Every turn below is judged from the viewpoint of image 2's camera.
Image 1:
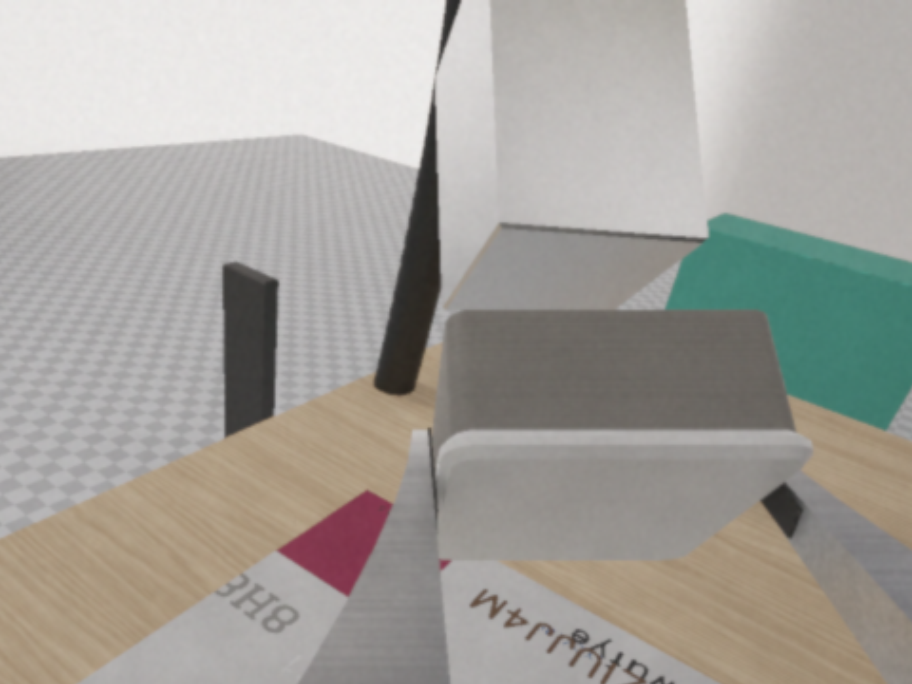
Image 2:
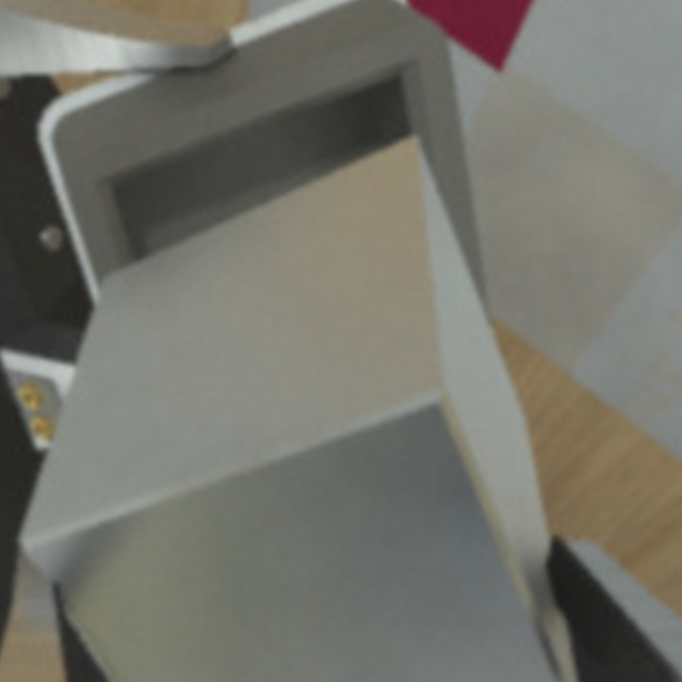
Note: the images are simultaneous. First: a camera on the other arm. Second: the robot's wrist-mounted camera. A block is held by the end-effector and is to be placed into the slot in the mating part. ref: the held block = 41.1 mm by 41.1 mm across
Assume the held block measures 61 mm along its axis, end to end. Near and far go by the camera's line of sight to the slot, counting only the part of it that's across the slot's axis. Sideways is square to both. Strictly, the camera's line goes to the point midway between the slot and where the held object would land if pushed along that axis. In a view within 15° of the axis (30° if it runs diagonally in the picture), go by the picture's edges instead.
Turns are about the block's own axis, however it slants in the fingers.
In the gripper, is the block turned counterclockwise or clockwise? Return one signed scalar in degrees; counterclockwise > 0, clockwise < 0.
+31.0
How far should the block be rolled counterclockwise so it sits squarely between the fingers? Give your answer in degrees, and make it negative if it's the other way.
-31.0
